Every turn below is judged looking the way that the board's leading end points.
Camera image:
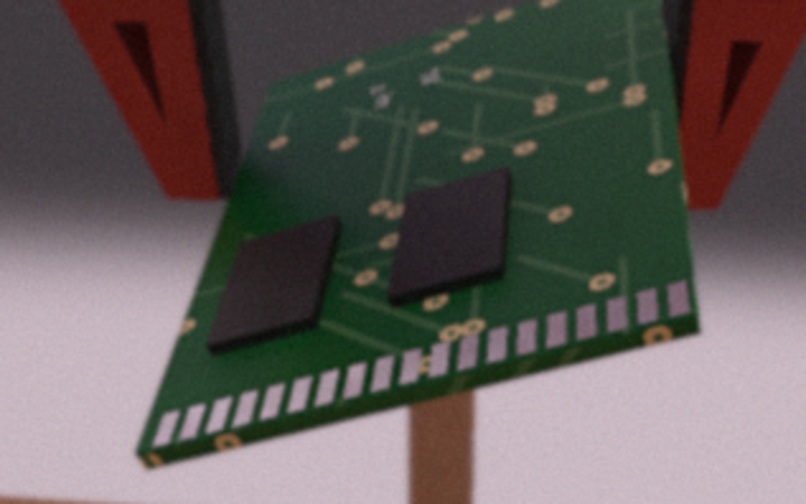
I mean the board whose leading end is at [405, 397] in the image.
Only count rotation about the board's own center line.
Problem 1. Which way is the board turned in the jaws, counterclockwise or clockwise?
Clockwise

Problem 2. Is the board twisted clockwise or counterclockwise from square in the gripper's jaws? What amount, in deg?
Clockwise, 19.5°
